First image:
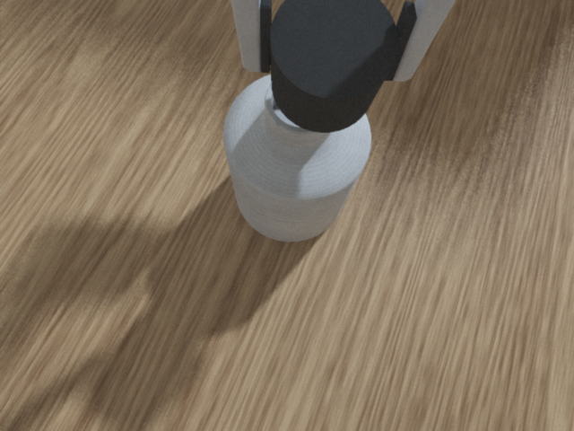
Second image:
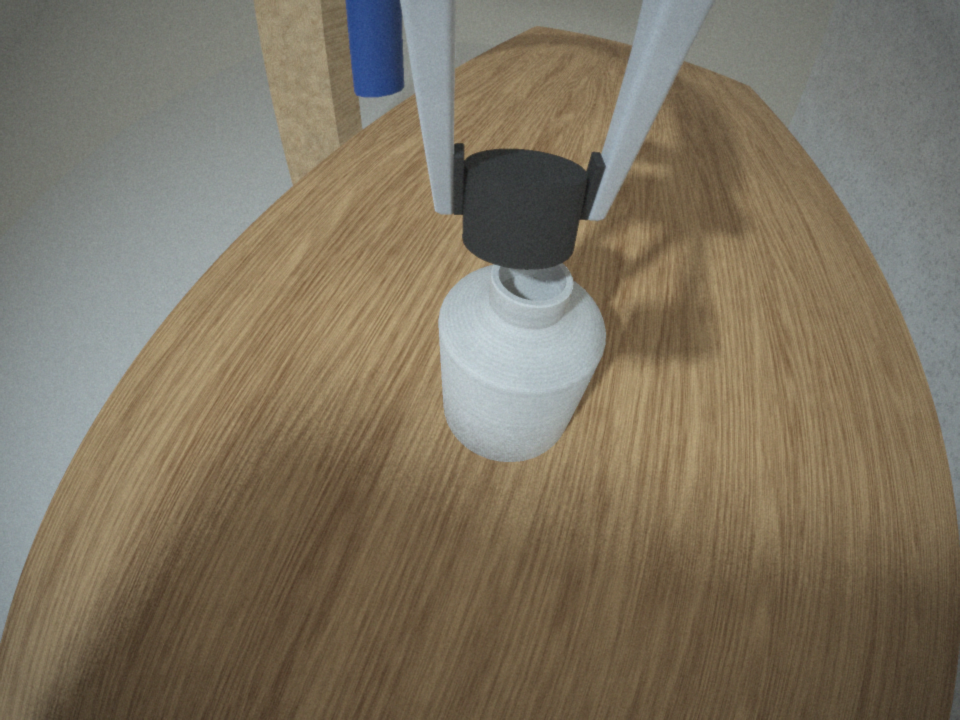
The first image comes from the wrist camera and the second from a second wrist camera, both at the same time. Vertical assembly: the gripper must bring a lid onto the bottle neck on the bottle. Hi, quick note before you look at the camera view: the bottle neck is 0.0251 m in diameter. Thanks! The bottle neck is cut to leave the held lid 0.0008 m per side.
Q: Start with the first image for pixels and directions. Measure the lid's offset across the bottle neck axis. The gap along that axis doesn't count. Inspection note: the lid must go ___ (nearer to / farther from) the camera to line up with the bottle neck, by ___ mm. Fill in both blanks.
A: Farther from, 1.3 mm
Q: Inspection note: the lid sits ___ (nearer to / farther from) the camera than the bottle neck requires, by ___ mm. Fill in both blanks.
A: Nearer to, 1.3 mm
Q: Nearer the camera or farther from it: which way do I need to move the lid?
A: Farther from it.
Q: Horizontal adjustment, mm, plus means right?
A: -5.7 mm
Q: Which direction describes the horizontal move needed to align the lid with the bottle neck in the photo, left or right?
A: Left
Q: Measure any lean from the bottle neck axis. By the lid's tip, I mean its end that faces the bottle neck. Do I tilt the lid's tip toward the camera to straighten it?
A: Yes.
